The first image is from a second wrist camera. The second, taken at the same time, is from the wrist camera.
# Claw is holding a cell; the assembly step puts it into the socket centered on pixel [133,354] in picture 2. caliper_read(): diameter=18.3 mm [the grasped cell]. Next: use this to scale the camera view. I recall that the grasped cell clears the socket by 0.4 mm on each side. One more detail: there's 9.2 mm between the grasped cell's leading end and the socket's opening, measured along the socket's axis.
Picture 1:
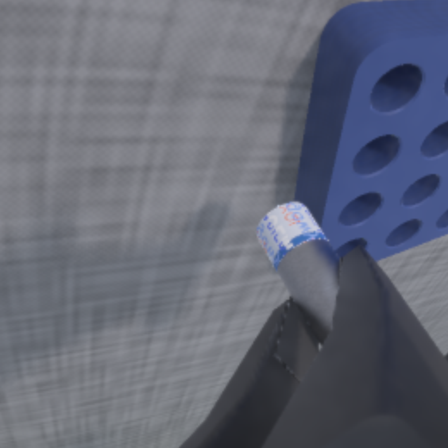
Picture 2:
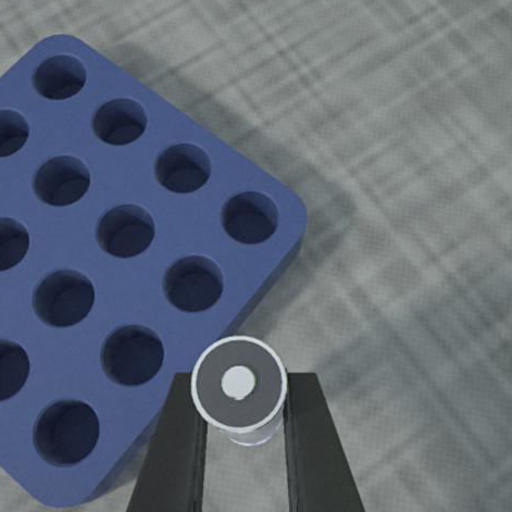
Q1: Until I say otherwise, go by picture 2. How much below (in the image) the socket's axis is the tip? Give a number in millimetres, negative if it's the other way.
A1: 18.3
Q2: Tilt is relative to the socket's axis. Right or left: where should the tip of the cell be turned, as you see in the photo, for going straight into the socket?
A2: left
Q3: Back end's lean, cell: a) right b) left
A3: b
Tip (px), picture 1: x=281, y=222
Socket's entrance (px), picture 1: x=377, y=156
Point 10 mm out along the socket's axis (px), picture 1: x=392, y=176
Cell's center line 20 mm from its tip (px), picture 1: x=311, y=270
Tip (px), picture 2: x=249, y=412
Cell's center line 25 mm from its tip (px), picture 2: x=246, y=403
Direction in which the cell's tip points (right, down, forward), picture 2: [0.04, 0.33, 0.94]
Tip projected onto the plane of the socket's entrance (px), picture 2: x=249, y=414
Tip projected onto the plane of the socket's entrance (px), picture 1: x=270, y=201
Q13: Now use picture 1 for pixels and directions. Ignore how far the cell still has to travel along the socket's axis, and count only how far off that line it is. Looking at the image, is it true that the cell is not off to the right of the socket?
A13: Yes
